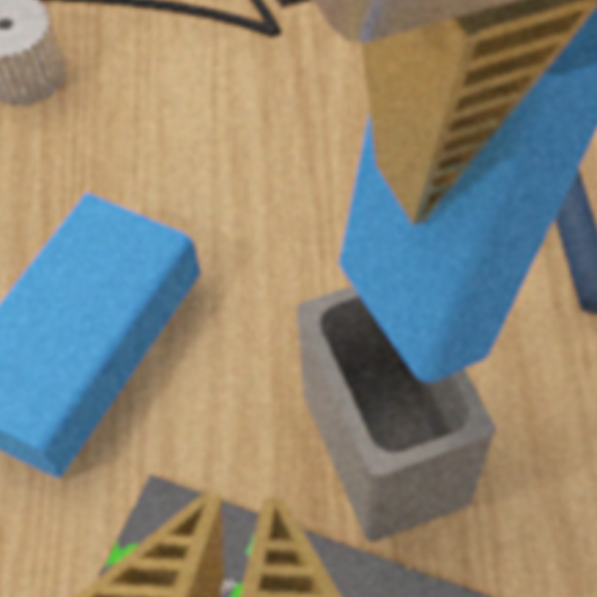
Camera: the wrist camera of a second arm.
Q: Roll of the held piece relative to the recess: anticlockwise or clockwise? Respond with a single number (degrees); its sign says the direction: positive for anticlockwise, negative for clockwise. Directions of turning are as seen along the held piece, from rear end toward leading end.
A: 9

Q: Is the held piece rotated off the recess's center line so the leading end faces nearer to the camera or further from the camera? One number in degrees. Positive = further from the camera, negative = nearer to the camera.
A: -4

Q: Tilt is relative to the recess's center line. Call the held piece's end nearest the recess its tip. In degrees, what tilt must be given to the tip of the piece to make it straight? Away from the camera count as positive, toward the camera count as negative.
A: +4°

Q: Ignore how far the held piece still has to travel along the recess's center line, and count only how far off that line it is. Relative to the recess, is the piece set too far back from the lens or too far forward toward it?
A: Too far back from the lens, 4 mm.

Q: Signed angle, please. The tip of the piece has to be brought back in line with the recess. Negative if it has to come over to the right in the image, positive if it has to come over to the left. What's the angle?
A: -8°

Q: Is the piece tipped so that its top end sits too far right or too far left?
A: right
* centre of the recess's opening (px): (392, 366)
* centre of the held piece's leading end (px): (413, 306)
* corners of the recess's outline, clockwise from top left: (312, 311), (404, 280), (478, 424), (380, 460)
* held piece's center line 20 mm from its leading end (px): (435, 239)
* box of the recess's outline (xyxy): [312, 280, 478, 460]
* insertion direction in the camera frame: [0.02, 0.39, 0.92]
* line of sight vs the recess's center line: 32°
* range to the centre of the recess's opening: 21.0 cm
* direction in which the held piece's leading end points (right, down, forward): [-0.13, 0.45, 0.89]
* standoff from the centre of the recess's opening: 17 mm
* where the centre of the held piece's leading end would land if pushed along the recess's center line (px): (408, 350)
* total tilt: 9°
